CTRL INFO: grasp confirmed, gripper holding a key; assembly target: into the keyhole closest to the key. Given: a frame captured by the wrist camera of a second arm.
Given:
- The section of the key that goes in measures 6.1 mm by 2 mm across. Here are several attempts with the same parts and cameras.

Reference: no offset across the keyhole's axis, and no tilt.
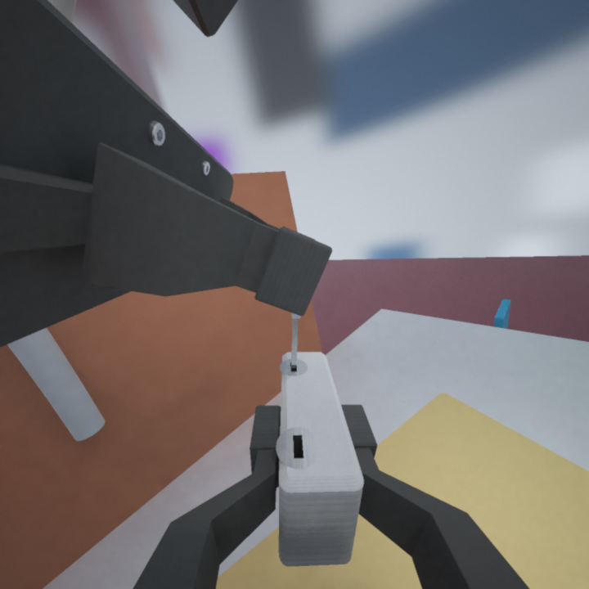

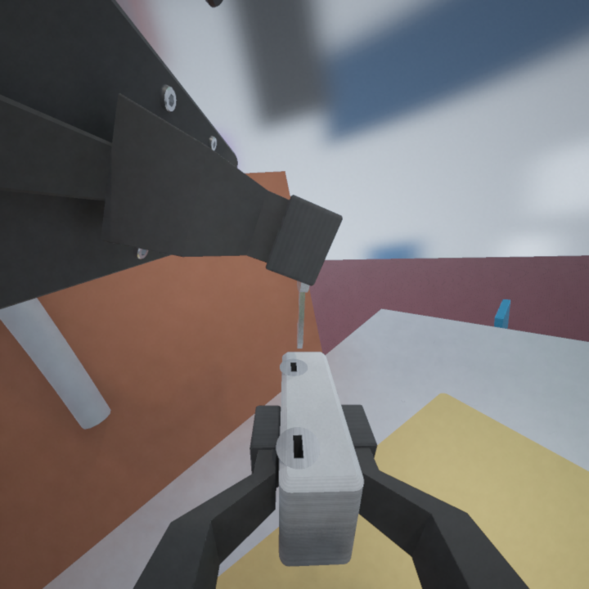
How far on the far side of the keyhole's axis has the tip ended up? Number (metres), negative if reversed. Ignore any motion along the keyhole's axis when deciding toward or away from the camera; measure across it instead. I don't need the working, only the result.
0.0004

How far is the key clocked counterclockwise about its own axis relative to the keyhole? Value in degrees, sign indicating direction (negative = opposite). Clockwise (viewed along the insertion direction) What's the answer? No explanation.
1

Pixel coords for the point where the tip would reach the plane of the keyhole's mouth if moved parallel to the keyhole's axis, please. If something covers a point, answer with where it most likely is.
[298, 366]

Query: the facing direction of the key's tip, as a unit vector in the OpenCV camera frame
[-0.04, 0.98, 0.21]

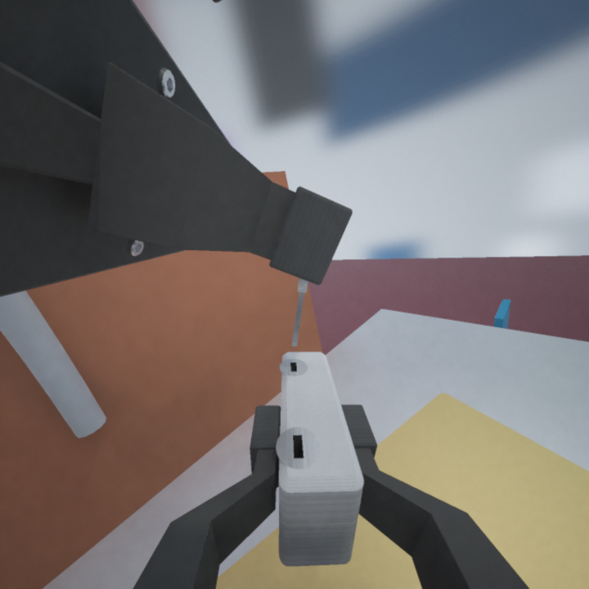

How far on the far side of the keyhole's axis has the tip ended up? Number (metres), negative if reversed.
0.0000

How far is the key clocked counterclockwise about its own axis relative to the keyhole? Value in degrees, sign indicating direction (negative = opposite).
-7

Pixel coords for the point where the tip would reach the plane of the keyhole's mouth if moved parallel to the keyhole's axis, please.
[293, 367]

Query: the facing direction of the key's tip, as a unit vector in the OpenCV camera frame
[-0.13, 0.94, 0.32]

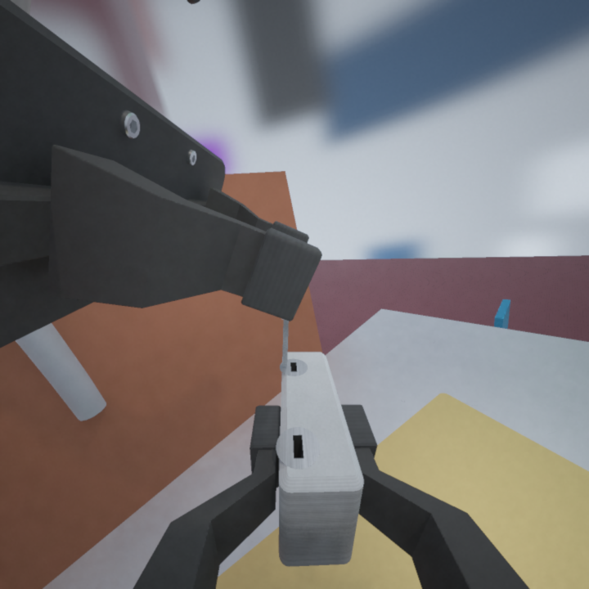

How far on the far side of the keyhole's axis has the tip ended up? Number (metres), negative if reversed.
0.0001

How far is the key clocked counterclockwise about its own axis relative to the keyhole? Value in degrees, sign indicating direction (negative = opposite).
0

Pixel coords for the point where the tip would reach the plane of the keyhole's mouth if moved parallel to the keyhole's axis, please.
[284, 366]

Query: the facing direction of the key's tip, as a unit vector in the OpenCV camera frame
[-0.04, 0.93, 0.36]

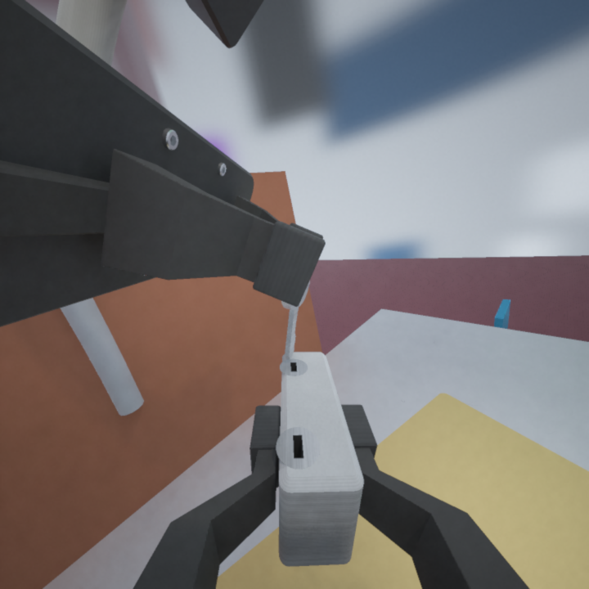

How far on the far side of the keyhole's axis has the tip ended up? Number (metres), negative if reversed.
0.0031

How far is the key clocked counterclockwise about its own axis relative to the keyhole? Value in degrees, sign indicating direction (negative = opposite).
-23

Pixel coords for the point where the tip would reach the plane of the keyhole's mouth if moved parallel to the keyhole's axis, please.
[288, 362]

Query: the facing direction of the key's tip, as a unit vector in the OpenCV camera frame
[-0.11, 0.95, 0.29]

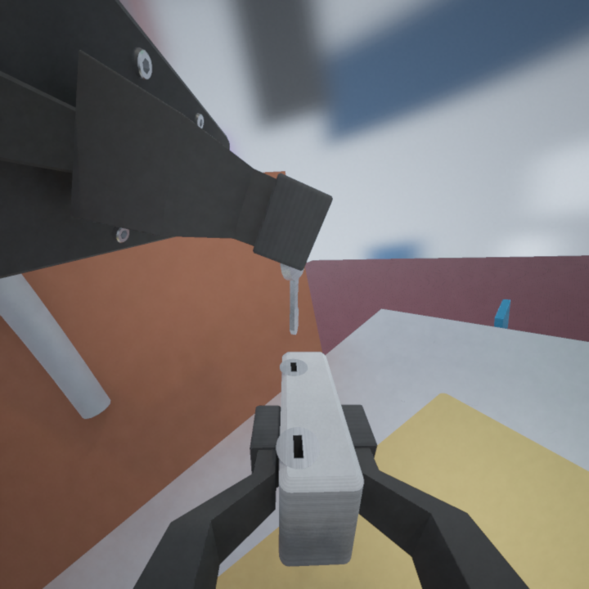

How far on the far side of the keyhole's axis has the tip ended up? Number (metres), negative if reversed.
0.0032

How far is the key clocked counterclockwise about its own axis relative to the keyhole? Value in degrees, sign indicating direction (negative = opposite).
-19

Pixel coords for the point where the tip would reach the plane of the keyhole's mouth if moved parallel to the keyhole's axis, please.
[293, 362]

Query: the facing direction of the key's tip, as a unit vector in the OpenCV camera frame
[-0.02, 0.94, 0.34]

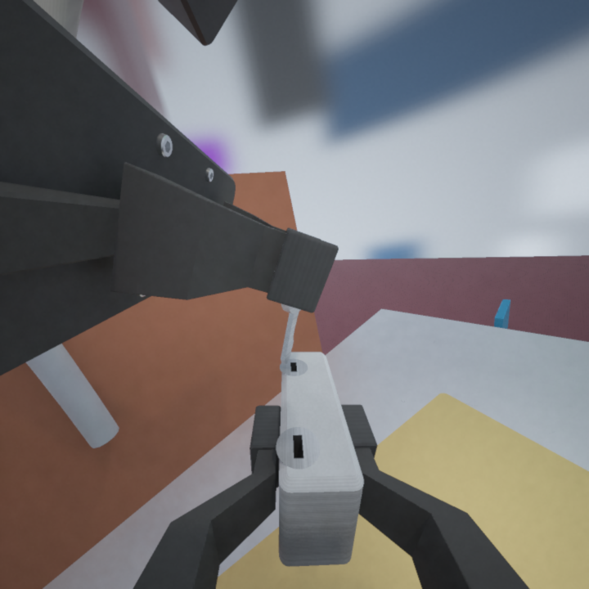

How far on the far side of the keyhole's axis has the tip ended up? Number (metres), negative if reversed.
0.0007

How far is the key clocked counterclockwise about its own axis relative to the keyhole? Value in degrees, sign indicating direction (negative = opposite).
-27

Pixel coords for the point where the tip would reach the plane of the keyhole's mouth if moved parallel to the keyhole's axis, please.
[284, 366]

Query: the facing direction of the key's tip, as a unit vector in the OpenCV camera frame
[-0.18, 0.95, 0.27]

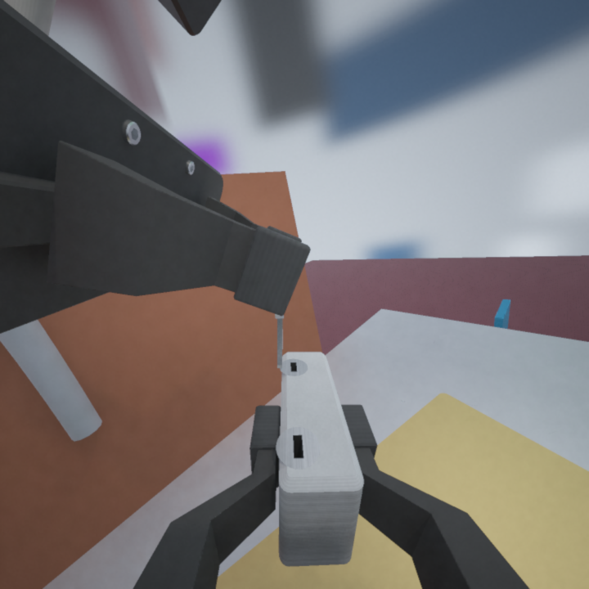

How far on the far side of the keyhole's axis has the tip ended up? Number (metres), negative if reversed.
-0.0001

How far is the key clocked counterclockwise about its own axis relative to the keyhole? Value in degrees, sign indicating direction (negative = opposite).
0

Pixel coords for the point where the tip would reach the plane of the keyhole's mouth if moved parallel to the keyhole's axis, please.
[279, 367]

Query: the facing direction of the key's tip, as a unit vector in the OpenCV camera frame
[-0.02, 0.95, 0.30]
